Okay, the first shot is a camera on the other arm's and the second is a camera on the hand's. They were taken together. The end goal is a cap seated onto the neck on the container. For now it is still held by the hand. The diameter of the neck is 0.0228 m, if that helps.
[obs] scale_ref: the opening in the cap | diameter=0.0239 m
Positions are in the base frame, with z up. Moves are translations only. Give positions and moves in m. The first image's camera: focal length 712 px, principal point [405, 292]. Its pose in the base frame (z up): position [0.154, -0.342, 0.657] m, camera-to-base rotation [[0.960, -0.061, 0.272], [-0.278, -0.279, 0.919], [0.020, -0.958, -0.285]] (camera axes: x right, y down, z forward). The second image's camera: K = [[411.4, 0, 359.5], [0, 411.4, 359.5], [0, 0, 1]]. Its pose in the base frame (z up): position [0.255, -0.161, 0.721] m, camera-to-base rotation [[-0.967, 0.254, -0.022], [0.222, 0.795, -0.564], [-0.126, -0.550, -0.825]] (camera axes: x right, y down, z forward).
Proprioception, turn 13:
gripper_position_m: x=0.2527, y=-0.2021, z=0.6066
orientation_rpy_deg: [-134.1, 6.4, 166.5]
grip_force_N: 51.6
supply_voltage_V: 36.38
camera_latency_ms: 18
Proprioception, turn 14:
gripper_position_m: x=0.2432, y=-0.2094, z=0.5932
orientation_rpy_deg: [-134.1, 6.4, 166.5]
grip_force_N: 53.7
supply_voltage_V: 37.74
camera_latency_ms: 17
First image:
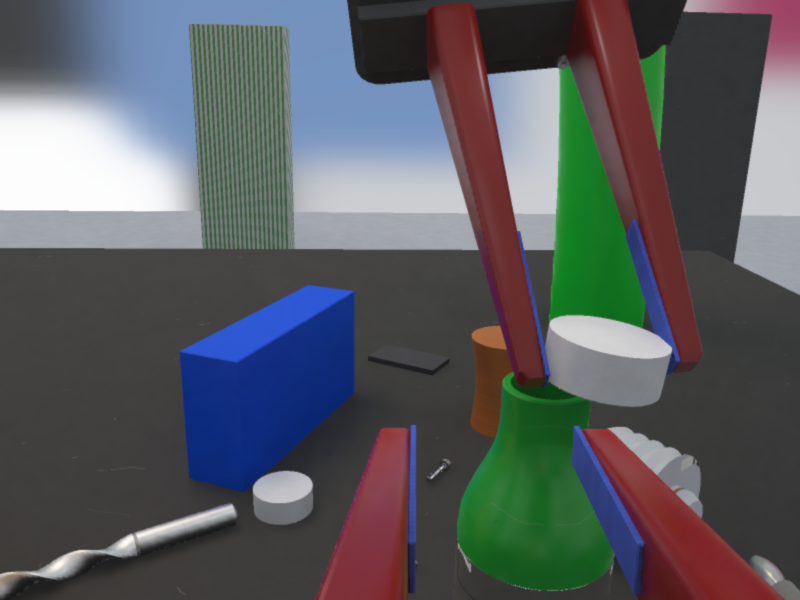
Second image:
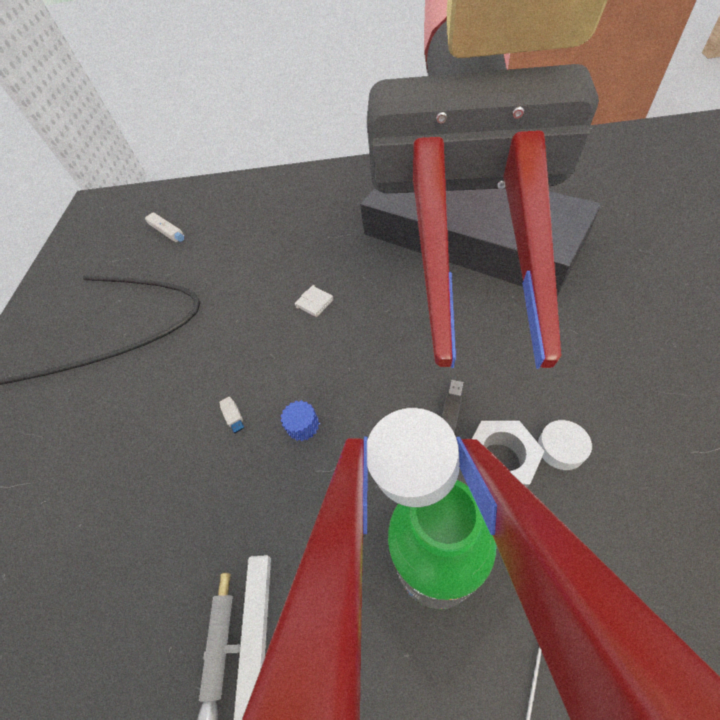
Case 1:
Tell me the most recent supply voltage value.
37.74 V
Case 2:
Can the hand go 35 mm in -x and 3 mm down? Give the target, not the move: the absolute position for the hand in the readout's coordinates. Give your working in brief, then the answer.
Now at x=0.2432, y=-0.2094, z=0.5932
Move by x=-0.0350, y=0.0000, z=-0.0030
x: 0.2432 - 0.0350 = 0.2082
y: -0.2094 + 0.0000 = -0.2094
z: 0.5932 - 0.0030 = 0.5902
=> x=0.2082, y=-0.2094, z=0.5902
